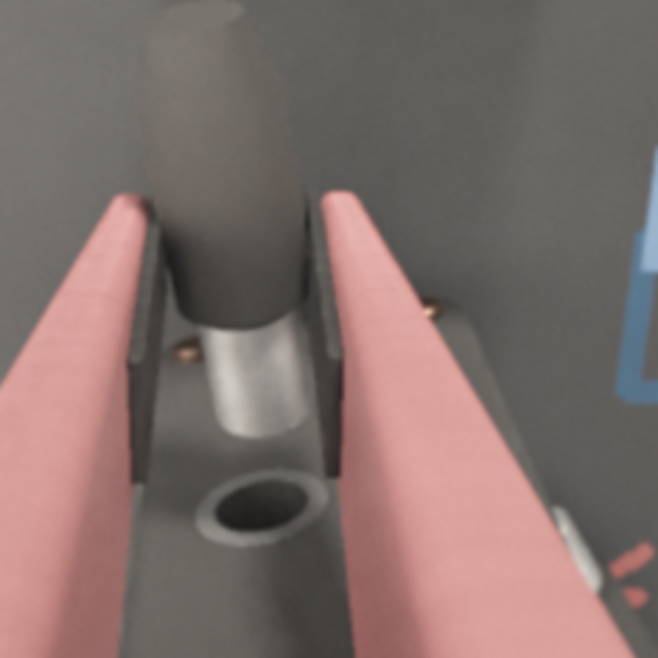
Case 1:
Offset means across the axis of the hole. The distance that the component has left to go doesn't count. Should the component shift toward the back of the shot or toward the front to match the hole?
Toward the back
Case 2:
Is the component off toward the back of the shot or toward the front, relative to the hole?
Toward the front
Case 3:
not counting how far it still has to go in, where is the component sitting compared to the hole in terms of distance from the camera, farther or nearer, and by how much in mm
nearer, 4.4 mm
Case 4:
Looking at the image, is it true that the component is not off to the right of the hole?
No
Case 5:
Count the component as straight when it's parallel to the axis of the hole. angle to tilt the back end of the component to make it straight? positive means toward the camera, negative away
-9°
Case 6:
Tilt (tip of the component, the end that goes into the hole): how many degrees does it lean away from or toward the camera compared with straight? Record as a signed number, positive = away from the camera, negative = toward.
9°
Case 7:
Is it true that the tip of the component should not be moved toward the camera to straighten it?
No
